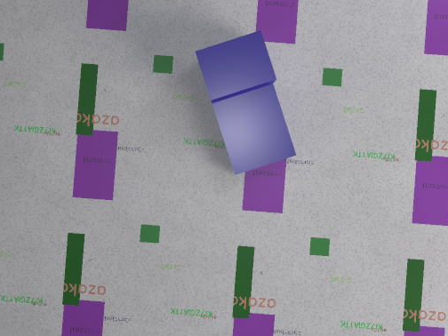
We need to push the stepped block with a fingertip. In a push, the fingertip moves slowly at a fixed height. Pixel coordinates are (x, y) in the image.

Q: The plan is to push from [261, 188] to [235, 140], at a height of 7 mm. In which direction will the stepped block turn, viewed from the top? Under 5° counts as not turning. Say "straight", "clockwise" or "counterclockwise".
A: clockwise
